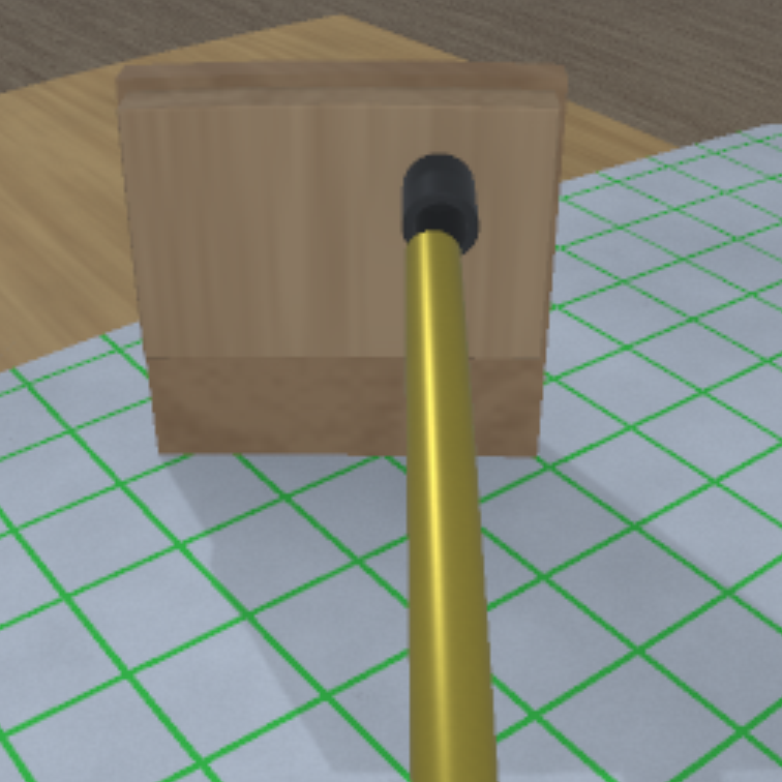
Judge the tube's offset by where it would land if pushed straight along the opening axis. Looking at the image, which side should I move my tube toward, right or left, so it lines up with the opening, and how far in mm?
Right, 1 mm
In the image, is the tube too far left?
Yes
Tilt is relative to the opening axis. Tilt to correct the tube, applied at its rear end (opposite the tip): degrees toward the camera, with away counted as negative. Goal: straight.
6.1°
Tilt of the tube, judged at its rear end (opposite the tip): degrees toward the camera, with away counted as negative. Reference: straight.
-6.1°
